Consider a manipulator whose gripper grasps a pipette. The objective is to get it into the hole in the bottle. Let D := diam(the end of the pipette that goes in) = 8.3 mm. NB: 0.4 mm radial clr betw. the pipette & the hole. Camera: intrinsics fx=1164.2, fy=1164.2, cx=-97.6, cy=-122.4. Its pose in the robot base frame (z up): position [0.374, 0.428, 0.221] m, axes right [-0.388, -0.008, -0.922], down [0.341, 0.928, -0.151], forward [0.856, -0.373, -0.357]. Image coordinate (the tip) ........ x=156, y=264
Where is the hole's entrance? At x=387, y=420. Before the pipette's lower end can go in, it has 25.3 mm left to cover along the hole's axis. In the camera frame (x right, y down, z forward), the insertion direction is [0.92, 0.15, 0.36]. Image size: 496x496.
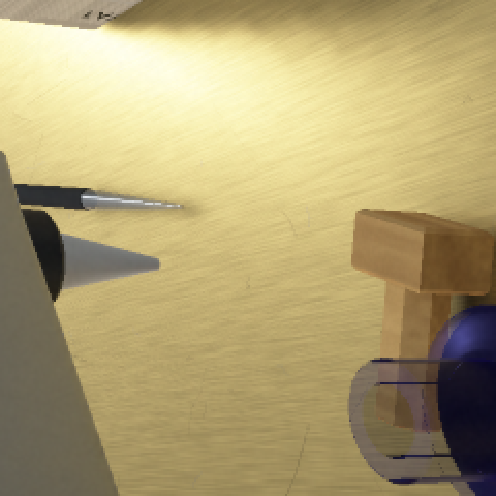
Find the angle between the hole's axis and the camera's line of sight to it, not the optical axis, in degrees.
47 deg
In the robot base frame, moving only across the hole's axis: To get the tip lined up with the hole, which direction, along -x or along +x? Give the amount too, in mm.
-x, 13 mm
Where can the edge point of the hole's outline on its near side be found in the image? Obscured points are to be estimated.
x=414, y=422
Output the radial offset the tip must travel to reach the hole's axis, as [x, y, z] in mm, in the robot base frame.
[-13.2, 19.5, 0.0]
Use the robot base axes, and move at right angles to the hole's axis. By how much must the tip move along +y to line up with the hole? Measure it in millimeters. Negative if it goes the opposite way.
19
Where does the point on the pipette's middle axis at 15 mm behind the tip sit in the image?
x=60, y=261
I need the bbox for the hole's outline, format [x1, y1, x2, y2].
[362, 382, 414, 458]
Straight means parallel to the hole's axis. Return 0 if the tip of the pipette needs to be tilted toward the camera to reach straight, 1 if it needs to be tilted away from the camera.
1
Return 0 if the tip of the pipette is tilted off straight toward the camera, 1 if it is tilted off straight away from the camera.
0
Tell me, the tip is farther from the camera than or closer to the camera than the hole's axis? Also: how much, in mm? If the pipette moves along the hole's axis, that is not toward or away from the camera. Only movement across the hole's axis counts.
farther, 13 mm
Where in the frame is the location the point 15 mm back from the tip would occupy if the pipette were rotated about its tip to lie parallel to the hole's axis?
x=63, y=260
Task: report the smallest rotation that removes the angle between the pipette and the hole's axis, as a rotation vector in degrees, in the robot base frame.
[0, -3, 0]
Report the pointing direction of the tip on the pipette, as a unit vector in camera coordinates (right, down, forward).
[0.94, 0.13, 0.31]
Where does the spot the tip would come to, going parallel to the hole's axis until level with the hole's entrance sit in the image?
x=301, y=269
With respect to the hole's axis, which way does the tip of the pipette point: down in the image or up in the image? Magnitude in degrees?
0 deg
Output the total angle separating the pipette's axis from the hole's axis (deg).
4 deg
